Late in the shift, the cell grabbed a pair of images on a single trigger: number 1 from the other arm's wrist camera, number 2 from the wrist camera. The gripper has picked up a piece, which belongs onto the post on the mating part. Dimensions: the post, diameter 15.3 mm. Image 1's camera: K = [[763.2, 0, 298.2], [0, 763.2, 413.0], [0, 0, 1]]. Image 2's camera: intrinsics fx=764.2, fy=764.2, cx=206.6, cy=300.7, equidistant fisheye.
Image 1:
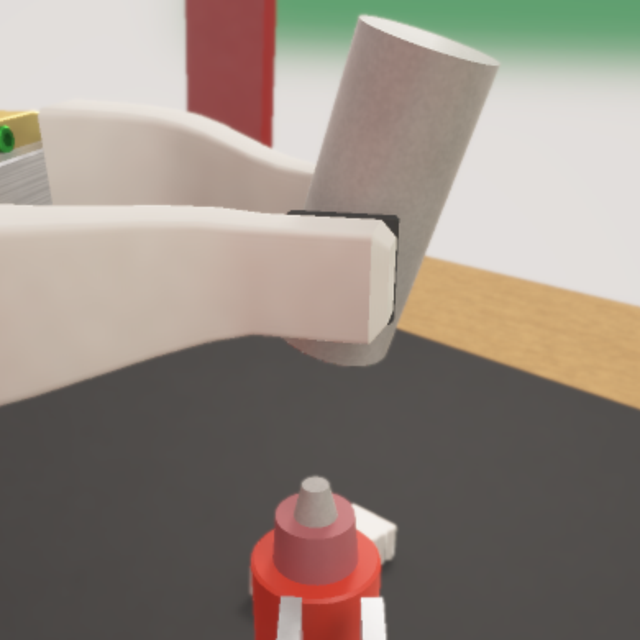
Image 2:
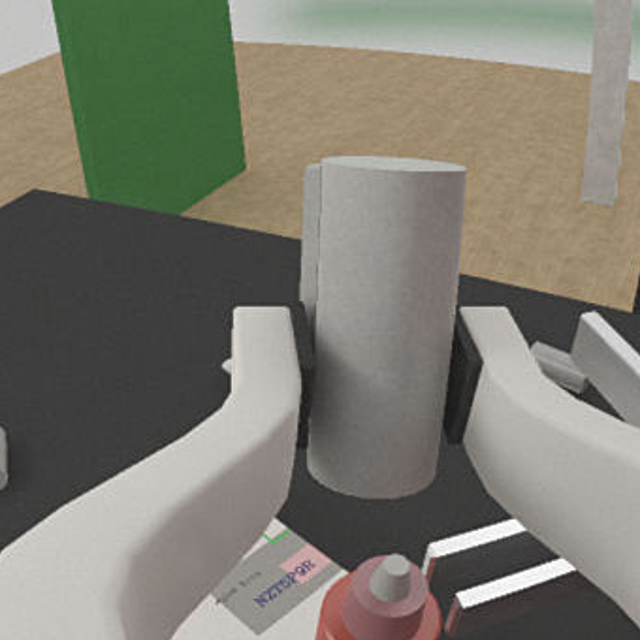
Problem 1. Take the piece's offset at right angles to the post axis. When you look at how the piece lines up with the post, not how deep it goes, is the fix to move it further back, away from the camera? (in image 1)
No
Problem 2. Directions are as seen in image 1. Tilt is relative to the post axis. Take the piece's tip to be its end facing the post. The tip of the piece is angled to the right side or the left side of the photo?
It is angled to the left side.
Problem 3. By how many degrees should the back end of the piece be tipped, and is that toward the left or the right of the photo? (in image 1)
16.6°, toward the left.
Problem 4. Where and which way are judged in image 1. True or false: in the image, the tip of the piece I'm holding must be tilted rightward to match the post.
True
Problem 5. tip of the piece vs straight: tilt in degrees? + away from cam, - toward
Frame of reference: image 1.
+4.5°
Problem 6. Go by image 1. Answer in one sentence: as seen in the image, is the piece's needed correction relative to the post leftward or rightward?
Its needed correction is leftward.
